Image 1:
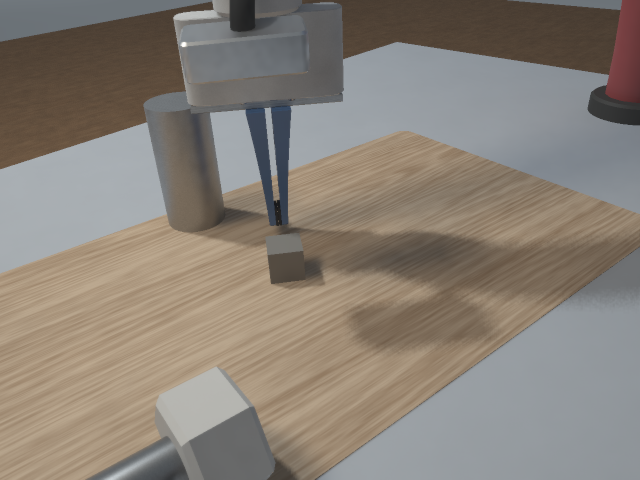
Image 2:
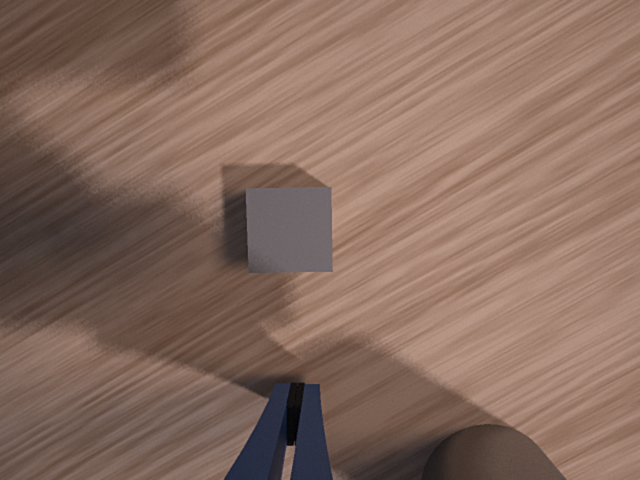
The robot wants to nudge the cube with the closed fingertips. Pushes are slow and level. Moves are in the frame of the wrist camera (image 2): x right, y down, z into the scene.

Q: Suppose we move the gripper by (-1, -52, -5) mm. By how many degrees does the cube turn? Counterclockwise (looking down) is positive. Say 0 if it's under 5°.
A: 0

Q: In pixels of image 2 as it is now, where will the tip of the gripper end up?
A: (294, 250)
